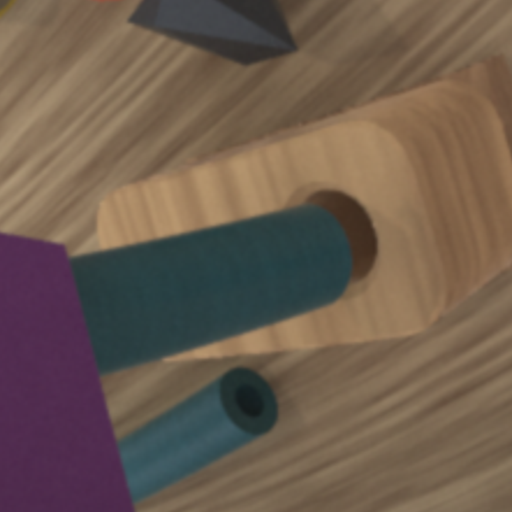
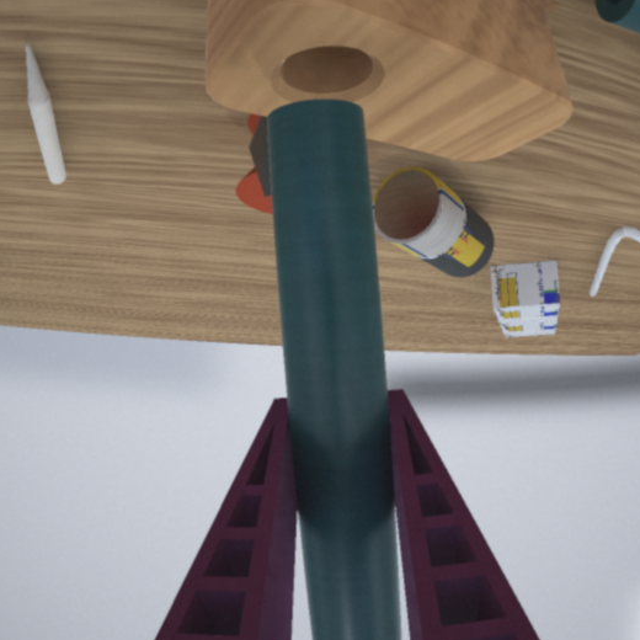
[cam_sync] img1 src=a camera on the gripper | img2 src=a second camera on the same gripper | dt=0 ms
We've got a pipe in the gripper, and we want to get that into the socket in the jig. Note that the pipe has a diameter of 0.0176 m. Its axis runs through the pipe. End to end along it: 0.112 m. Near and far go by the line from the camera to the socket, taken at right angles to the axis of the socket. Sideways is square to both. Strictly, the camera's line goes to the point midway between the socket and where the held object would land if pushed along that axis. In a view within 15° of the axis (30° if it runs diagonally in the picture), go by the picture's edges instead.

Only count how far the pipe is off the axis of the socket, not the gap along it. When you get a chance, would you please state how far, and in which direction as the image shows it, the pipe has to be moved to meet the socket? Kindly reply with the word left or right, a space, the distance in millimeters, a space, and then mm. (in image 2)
right 2.9 mm
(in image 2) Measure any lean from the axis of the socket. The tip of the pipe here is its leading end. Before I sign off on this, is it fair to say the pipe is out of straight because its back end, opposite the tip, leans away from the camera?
Yes
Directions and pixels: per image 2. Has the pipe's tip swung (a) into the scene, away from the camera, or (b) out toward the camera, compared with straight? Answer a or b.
b
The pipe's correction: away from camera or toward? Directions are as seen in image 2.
Away from the camera.
